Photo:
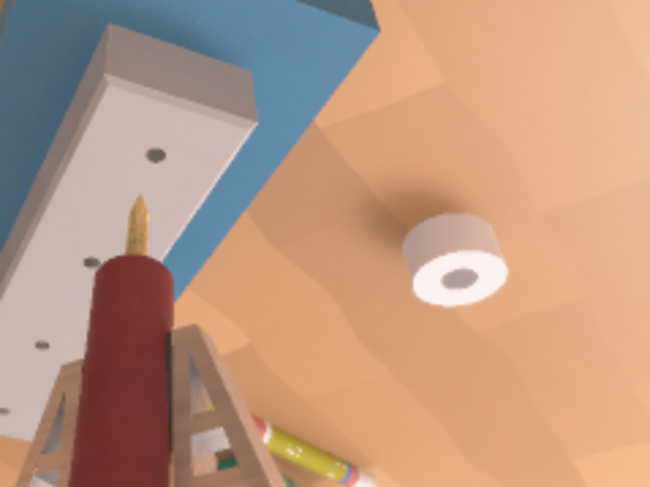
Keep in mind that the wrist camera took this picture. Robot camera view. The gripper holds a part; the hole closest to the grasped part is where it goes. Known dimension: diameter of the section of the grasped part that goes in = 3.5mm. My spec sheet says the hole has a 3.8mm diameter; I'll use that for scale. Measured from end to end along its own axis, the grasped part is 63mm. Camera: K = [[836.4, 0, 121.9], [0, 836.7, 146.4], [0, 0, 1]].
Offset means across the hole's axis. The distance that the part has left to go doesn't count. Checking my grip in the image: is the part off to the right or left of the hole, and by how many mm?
Left, 2.6 mm
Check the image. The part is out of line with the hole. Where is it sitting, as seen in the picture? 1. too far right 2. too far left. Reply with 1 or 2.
2
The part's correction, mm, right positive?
2.6 mm
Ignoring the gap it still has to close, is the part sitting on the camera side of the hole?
Yes
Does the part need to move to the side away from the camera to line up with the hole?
Yes
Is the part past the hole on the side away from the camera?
No
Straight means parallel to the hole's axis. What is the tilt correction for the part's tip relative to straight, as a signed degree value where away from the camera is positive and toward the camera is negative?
-8°
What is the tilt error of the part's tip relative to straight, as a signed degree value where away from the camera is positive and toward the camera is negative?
+8°
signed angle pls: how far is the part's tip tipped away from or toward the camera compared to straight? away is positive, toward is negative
+8°
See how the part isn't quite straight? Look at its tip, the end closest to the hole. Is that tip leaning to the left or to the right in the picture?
Right
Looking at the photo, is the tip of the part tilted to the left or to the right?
To the right.
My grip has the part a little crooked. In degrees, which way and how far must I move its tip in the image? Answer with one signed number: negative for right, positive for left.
2°
